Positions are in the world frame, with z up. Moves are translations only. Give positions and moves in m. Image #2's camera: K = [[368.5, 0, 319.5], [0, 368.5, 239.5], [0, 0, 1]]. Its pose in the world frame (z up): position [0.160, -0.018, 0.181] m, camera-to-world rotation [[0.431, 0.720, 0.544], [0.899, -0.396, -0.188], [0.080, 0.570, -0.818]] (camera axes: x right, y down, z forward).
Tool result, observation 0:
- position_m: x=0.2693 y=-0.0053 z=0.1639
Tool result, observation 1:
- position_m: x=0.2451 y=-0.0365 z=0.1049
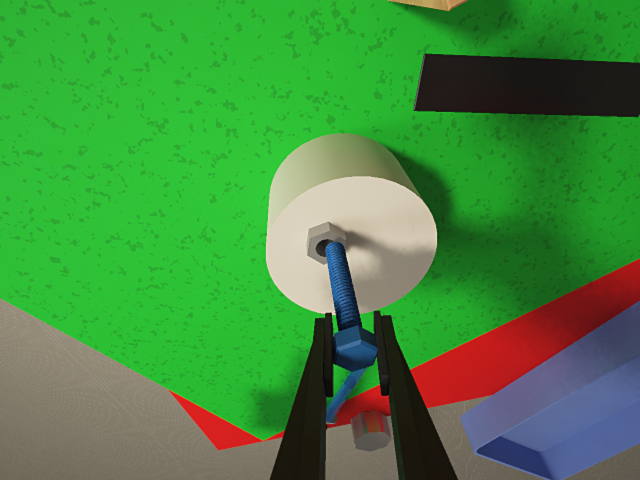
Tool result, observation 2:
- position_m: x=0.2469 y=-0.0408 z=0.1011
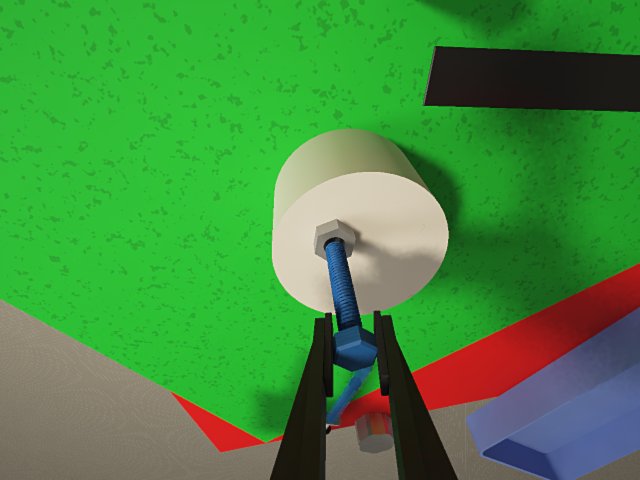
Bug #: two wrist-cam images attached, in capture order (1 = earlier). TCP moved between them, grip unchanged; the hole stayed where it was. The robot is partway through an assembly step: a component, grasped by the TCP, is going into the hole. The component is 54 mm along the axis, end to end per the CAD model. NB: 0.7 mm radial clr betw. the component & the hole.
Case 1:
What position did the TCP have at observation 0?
x=0.2693 y=-0.0053 z=0.1639
